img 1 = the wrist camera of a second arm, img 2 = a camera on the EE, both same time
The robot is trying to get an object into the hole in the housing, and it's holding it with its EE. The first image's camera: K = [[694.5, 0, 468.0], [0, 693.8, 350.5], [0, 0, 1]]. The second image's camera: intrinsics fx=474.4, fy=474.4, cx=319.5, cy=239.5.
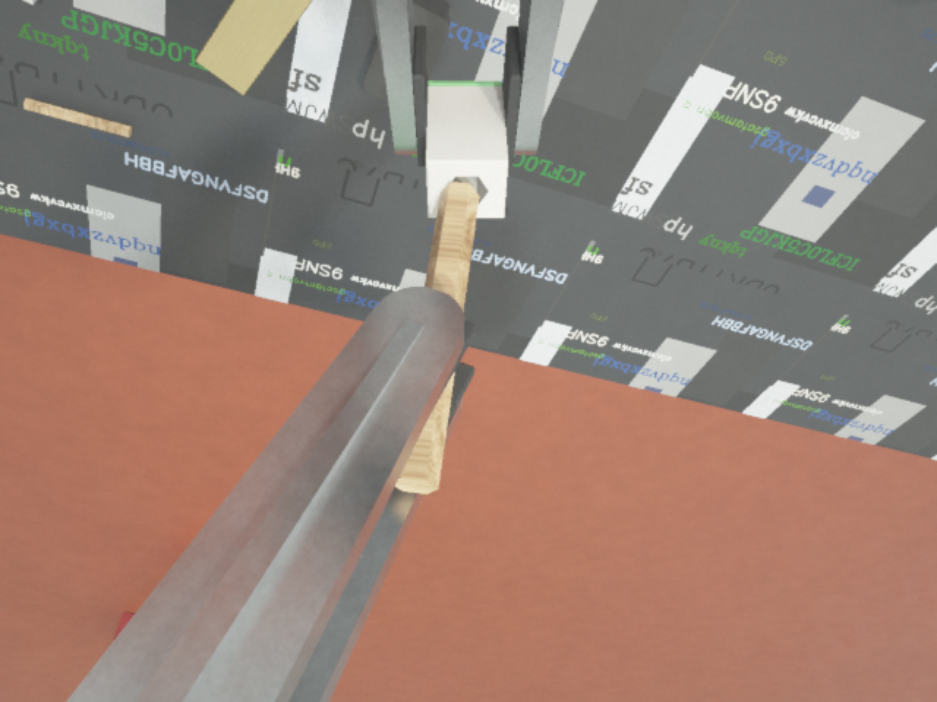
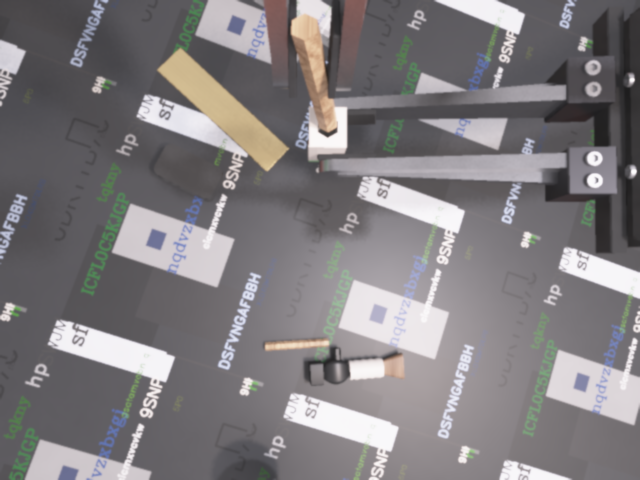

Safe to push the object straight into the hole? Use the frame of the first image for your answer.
Not yet. Tilt the object's tail end 8° right and 8° toward the camera, pivoting on its tip. Move the object 1.3 mm right. Then push it straight in.
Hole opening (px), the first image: [466, 191]
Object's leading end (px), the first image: [460, 194]
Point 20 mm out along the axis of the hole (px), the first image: [468, 264]
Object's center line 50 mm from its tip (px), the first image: [422, 430]
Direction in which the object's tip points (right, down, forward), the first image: [0.11, -0.87, 0.48]
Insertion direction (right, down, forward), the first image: [-0.02, -0.80, 0.61]
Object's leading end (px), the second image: [328, 122]
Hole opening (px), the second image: [327, 126]
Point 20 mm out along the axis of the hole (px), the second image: [330, 110]
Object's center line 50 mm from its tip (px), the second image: [309, 47]
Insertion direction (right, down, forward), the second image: [-0.03, 0.04, 1.00]
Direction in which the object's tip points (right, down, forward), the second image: [0.12, 0.17, 0.98]
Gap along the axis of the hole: 0.9 mm
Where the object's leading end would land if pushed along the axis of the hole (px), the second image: [327, 123]
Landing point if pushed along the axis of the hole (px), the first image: [460, 191]
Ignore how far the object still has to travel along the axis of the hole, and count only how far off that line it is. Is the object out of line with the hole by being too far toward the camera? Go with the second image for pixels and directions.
No
